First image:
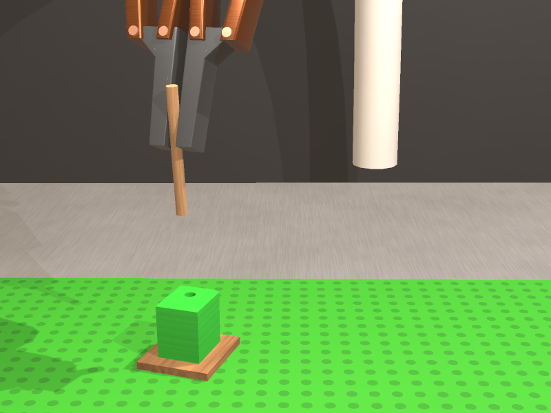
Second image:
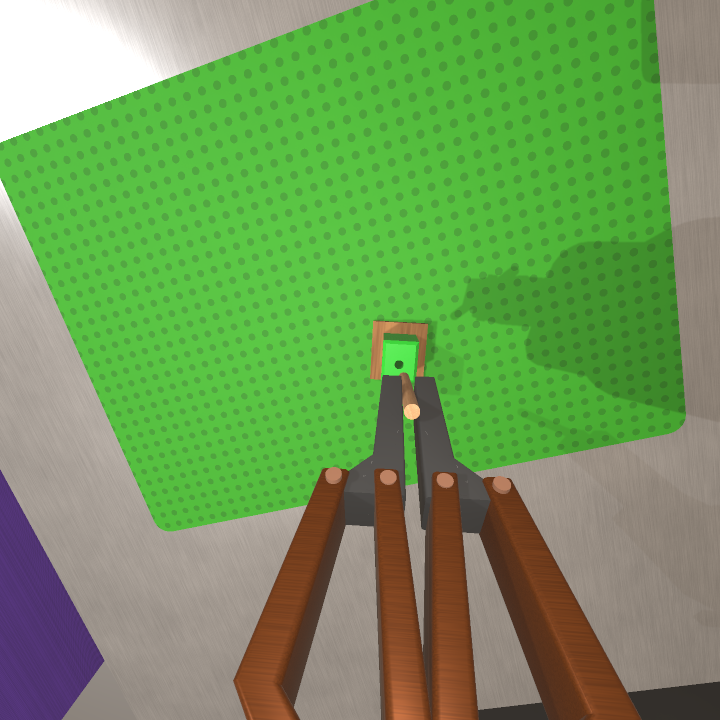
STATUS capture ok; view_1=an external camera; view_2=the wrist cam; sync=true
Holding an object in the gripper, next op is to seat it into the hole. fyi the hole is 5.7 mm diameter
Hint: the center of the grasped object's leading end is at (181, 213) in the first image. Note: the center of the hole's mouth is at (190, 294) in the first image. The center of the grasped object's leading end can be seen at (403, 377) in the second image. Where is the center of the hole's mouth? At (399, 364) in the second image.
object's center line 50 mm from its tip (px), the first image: (173, 110)
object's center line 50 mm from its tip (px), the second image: (409, 403)
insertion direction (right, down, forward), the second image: [0.07, -0.23, 0.97]
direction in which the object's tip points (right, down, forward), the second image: [0.08, -0.13, 0.99]
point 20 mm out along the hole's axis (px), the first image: (188, 256)
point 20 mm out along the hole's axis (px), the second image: (400, 373)
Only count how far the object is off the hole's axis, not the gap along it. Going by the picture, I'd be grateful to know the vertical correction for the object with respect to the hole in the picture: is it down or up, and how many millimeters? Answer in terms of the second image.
Down, 4 mm
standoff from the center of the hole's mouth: 43 mm
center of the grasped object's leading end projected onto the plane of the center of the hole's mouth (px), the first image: (185, 297)
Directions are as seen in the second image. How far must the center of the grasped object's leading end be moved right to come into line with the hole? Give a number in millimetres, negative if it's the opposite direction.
-1
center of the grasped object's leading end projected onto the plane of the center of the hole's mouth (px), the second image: (400, 357)
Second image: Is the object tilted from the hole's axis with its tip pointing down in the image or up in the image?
down
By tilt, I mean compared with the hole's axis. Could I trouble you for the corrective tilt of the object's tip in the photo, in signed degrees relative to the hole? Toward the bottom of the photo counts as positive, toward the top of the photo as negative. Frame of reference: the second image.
-6°
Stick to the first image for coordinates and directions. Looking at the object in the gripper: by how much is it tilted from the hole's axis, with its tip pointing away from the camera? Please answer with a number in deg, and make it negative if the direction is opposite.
5
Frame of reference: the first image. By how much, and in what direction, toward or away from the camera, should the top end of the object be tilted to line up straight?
5° away from the camera
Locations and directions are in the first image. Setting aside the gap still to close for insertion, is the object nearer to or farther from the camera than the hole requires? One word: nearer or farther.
nearer
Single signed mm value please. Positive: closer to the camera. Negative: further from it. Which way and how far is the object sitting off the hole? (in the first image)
4
